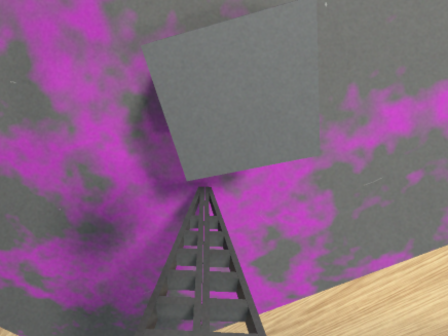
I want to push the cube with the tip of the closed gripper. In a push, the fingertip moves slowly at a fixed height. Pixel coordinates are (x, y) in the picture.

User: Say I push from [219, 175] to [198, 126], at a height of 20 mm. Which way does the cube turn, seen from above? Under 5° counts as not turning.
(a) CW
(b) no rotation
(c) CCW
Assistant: a
